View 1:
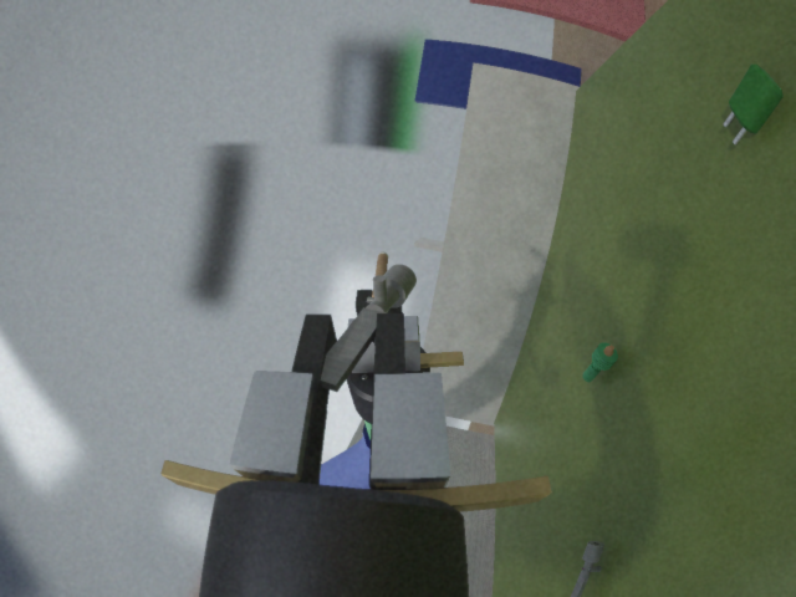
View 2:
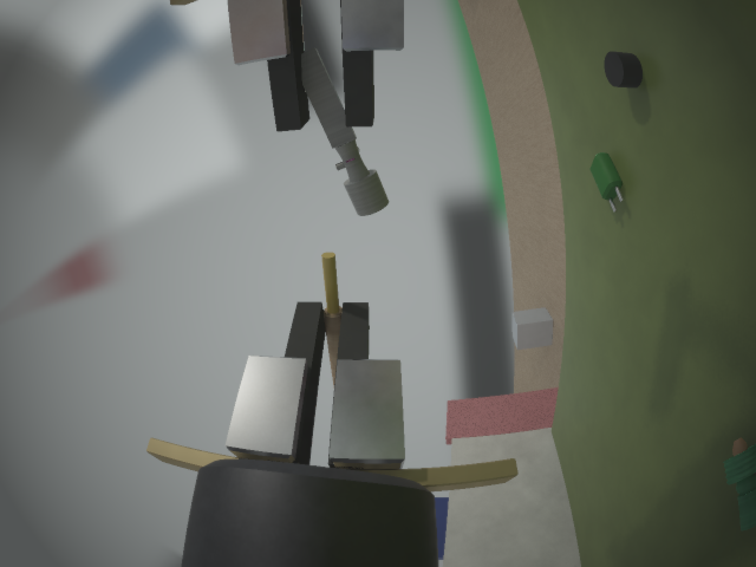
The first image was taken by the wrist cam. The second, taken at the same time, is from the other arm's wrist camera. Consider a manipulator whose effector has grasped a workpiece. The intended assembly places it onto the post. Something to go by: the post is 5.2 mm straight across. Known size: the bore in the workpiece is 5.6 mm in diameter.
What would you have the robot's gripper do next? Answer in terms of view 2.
Swing the workpiece's back end 22 deg to the right, pivoting on its leading end. Shift the workpiece 18.9 mm to the left and 30.0 mm toward the viewer. Then push it straight on.
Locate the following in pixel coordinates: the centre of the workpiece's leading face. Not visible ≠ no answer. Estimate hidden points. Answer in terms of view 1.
(402, 277)
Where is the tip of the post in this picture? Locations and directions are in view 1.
(375, 322)
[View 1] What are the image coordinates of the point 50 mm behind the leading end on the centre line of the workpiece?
(355, 340)
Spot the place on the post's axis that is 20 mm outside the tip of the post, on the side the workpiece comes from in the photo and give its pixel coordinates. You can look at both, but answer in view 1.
(373, 344)
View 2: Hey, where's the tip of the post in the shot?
(328, 254)
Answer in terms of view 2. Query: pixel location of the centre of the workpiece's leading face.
(373, 207)
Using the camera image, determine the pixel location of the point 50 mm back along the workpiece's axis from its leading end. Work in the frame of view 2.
(327, 104)
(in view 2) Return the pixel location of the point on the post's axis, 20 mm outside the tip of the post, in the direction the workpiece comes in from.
(324, 203)
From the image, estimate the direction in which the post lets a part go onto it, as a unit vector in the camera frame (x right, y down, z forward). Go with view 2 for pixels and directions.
[0.00, 0.85, 0.52]
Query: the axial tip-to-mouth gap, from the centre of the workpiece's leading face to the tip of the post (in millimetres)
8.0 mm
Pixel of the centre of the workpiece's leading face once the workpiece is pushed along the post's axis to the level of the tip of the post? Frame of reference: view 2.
(373, 224)
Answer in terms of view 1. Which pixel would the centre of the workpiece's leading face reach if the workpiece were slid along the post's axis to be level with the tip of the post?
(401, 270)
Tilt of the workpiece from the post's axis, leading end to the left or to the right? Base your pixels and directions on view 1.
Right
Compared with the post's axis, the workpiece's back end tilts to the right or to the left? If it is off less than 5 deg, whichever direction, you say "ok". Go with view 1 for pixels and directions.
Left
